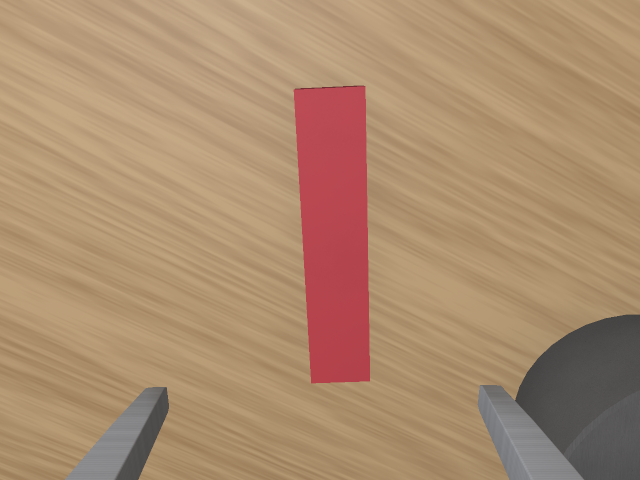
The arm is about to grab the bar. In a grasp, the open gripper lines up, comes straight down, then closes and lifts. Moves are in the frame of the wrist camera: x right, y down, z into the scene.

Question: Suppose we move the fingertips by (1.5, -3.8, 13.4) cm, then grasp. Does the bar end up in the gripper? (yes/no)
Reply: yes
